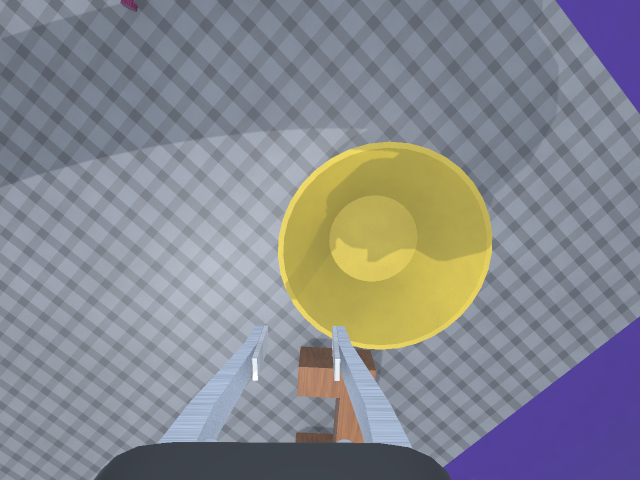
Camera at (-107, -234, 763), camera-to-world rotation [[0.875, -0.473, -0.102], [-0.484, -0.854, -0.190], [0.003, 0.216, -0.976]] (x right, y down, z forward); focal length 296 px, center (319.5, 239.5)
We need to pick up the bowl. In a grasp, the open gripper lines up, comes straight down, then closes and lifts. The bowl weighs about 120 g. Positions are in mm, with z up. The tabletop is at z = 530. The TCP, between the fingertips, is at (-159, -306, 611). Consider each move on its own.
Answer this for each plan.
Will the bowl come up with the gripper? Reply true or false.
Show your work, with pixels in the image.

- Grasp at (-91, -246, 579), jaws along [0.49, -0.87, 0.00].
Open fingertips: (327, 163) and (376, 195)
Their height above the table: 49 mm
Way in: clear.
Between the pads: nothing. They close 3 mm short of it.
Answer: false

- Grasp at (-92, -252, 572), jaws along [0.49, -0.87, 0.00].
Open fingertips: (329, 173) and (377, 203)
Their height above the table: 42 mm
Way in: a finger hits the bowl at (332, 164).
Answer: false
